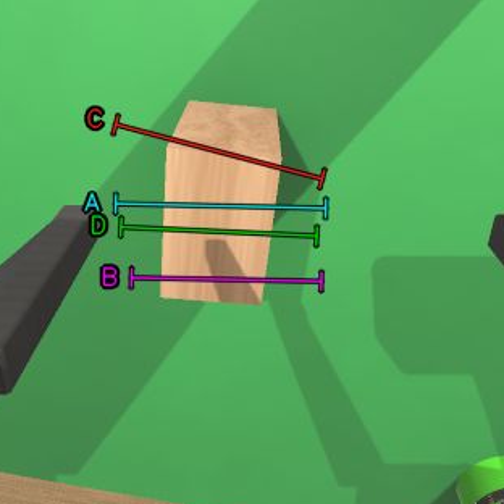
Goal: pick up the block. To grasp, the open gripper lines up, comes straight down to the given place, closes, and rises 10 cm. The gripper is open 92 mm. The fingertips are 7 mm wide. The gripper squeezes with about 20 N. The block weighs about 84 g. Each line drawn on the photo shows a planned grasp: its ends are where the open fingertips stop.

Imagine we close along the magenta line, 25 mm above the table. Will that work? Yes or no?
No
